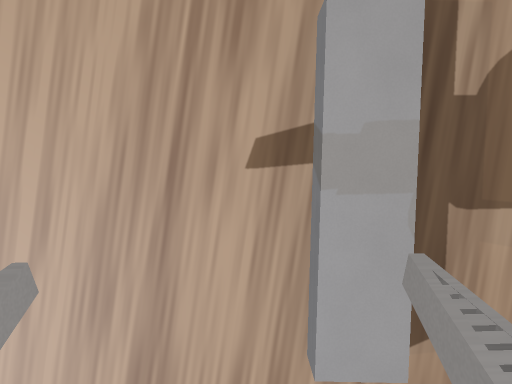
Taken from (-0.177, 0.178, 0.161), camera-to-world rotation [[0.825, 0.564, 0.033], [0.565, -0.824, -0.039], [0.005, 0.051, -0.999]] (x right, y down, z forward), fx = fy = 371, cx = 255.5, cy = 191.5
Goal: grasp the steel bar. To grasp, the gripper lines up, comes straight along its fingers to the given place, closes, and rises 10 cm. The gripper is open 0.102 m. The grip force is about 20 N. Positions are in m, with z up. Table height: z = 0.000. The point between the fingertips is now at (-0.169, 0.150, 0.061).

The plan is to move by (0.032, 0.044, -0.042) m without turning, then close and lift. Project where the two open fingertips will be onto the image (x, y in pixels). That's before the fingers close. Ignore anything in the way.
(229, 199) and (492, 193)

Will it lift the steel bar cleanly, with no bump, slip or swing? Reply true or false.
true

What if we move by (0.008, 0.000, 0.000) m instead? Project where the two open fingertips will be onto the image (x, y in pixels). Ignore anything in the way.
(58, 294) and (429, 285)

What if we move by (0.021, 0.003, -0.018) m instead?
(124, 291) and (439, 283)

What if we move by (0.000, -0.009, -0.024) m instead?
(61, 278) and (361, 271)

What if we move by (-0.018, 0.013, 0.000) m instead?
(2, 200) and (378, 192)

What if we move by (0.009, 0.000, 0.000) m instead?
(61, 296) and (432, 287)
